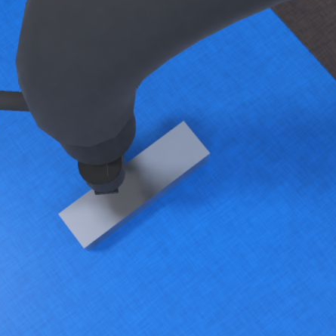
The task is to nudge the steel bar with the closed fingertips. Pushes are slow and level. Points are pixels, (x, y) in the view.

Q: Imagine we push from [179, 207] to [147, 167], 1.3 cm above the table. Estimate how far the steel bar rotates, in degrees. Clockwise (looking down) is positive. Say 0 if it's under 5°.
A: -26
